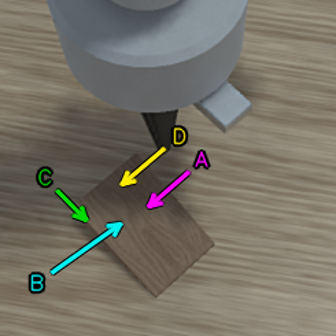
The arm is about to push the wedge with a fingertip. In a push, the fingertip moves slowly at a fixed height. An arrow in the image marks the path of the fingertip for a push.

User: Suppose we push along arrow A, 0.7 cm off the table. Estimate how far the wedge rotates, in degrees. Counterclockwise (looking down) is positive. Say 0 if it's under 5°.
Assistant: 0
